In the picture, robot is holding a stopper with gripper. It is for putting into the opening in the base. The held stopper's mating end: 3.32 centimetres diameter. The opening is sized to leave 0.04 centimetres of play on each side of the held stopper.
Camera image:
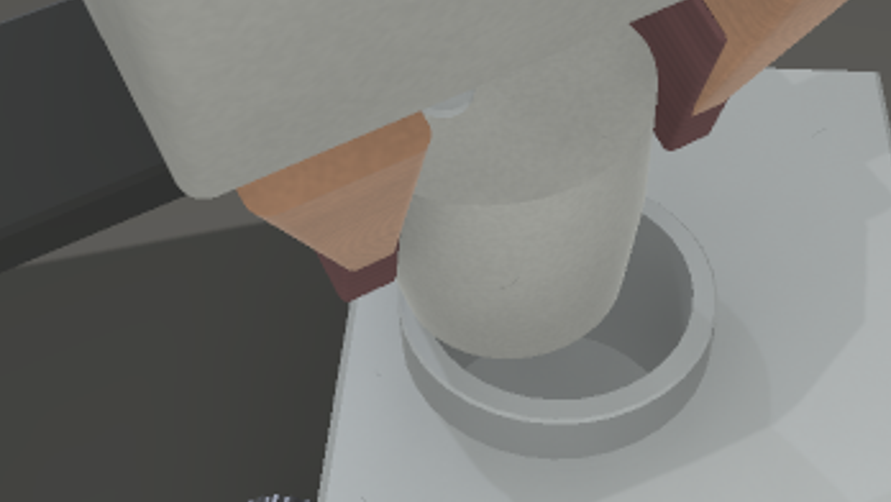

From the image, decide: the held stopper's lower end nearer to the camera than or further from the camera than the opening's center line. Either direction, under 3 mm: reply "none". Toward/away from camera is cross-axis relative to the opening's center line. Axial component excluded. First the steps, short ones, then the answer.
Leading end at (513,267), opening at (558,287)
Gap along the axis ≈ 1.0 mm
Pushed straight in, it lands at (513,272)
Its miss has a component of 14.9 px further from the camera
Scale that way ≈ 6.12 px/mm
Offset = 14.9 / 6.12 = 2.4 mm
Answer: none
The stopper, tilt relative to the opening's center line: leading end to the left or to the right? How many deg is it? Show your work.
Leading end at (513,267)
30 mm back along its center line: (496,96)
If it were straight, that would be at (511,90)
The difference has a component of 14.9 px to the left
At about 9.2 px/mm, that's 14.9 / 9.2 = 1.6 mm
Its rear end leans asin(1.6 / 30) = 3° that way, so its leading end points to the right
Answer: 3° right
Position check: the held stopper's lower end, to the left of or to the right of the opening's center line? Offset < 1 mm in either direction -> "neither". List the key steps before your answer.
Leading end at (513,267), opening at (558,287)
Gap along the axis ≈ 1.0 mm
Pushed straight in, it lands at (513,272)
Its miss has a component of 45.5 px to the left
Scale that way ≈ 7.94 px/mm
Offset = 45.5 / 7.94 = 5.7 mm
Answer: left
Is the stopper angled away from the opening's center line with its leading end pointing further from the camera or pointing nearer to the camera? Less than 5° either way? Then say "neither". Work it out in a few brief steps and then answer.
If it were straight, the stopper would be seen about 40° from end-on
It's seen about 39° from end-on
Its rear end leans 40 - 39 = 1° nearer to the camera, so its leading end points further from the camera
Answer: neither
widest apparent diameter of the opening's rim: 270 px
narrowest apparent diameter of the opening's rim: 208 px
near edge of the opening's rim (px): (559,399)
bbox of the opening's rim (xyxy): [423, 190, 692, 399]
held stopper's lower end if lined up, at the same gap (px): (559,282)
